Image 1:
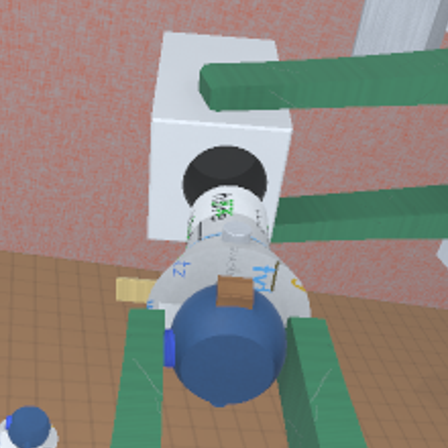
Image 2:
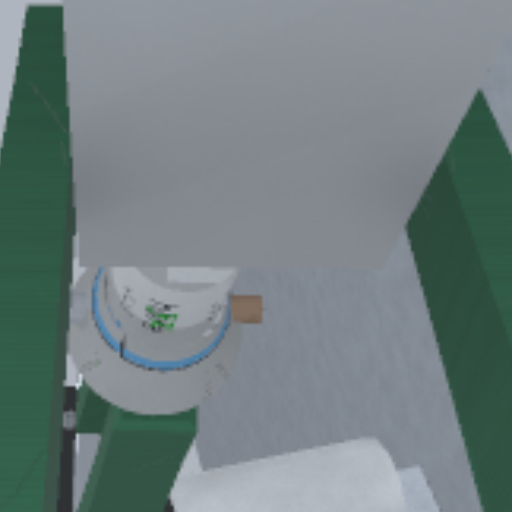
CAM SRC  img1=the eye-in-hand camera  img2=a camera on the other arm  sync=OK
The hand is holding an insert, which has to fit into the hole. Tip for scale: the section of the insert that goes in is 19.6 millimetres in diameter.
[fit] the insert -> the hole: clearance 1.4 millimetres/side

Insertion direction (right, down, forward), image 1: [0.03, -0.71, 0.70]
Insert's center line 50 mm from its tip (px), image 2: (148,340)
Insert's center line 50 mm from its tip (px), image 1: (227,348)
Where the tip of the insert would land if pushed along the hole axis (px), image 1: (226,176)

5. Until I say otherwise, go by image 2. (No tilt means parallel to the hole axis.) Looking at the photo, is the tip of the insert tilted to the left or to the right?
To the right.

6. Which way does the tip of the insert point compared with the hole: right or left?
Right

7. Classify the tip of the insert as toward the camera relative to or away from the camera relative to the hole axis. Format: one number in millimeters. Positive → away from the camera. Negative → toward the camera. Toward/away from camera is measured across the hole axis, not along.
-0.5
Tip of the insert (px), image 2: (184,232)
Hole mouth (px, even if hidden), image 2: (214,159)
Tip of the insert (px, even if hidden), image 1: (227,220)
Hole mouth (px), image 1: (224,185)
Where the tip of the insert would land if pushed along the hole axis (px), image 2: (194,160)
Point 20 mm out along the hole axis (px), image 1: (226,225)
